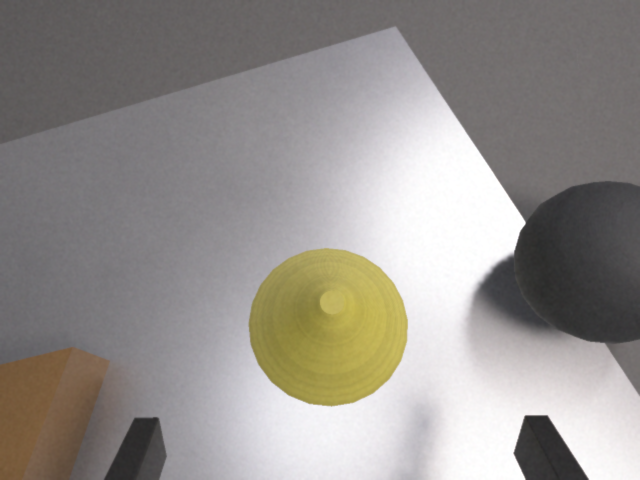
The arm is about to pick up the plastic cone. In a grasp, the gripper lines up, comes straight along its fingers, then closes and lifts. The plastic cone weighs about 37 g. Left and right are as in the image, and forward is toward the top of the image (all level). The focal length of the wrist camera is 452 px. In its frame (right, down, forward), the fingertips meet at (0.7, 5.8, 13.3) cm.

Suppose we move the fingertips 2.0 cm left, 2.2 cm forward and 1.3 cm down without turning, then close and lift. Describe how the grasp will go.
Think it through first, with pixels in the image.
Open fingertips: (125, 365) and (434, 364)
Their height above the table: 3.1 cm
Way in: clear.
Between the pads: nothing. They close 1.2 cm short of it.
Answer: The fingers miss it, and close on air.

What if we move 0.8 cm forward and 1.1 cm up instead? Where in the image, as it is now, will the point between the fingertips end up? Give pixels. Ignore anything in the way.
(344, 404)

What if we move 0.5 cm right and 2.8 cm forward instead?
(355, 340)
